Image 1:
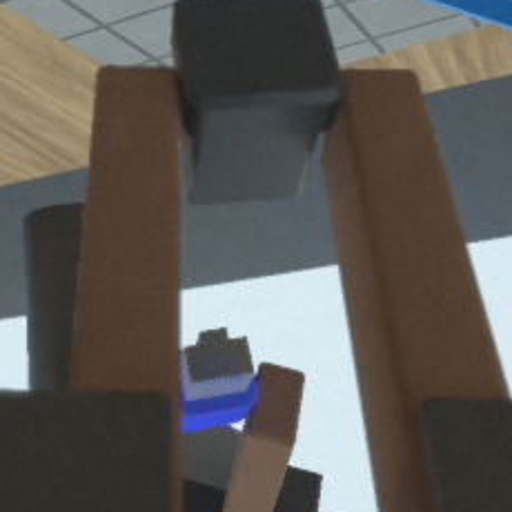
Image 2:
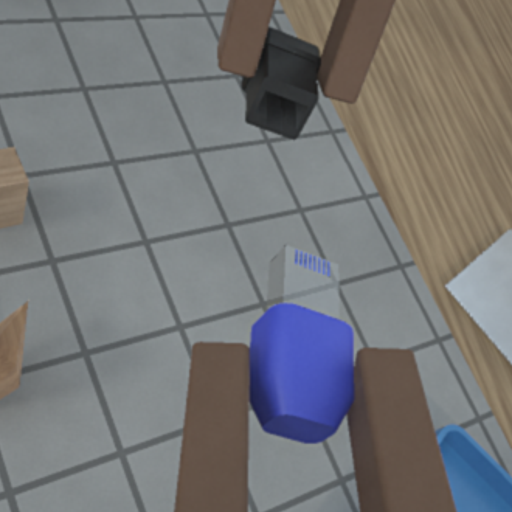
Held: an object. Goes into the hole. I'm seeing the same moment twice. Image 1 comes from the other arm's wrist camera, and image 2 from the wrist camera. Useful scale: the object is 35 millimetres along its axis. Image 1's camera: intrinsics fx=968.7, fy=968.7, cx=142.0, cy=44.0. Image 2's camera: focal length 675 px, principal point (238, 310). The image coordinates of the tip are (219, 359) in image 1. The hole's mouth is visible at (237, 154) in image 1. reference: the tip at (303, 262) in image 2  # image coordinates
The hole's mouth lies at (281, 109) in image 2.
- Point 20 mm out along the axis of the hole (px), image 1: (225, 228)
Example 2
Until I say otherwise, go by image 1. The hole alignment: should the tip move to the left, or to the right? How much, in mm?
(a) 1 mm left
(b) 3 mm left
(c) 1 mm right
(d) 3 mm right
b
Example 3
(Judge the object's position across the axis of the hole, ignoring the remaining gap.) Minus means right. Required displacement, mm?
3 mm
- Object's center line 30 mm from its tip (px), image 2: (299, 402)
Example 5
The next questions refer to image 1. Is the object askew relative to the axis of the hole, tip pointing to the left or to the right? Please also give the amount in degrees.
Right, 2°
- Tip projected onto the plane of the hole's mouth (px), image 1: (254, 184)
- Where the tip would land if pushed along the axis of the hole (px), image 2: (294, 96)
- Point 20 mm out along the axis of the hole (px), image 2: (282, 156)
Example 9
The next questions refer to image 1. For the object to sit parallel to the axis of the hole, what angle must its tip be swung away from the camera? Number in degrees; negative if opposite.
+8
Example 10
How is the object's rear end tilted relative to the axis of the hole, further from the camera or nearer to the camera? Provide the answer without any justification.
Further
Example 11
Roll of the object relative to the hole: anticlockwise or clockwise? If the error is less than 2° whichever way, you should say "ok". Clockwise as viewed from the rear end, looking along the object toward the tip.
Clockwise
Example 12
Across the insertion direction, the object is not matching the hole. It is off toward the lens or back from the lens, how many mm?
Toward the lens, 4 mm.
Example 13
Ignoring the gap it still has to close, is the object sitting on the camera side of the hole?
Yes
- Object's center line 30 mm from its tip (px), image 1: (205, 395)
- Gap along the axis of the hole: 60 mm
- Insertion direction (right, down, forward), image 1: [0.02, -0.64, -0.77]
